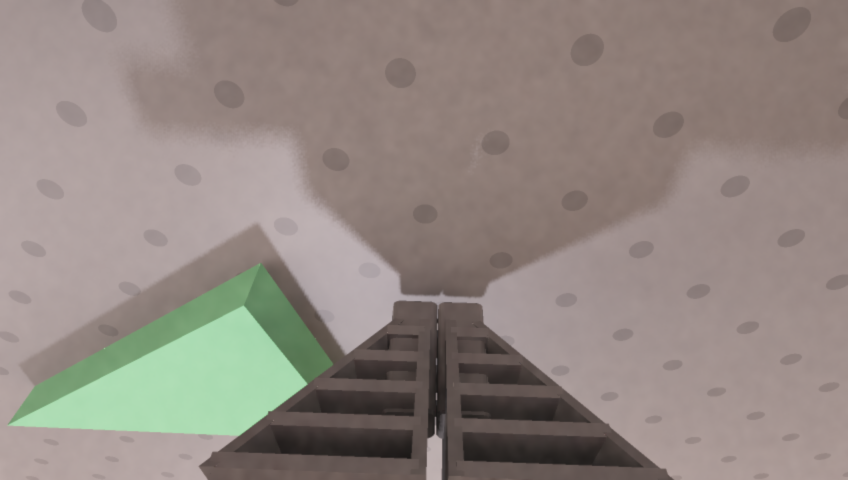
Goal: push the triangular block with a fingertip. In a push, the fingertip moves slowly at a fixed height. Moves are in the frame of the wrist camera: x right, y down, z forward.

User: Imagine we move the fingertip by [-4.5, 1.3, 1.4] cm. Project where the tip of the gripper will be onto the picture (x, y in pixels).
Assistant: [265, 358]

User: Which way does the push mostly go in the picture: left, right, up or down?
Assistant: left

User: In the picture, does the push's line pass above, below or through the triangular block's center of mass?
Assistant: Through it

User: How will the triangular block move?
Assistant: It slides along with almost no turn.
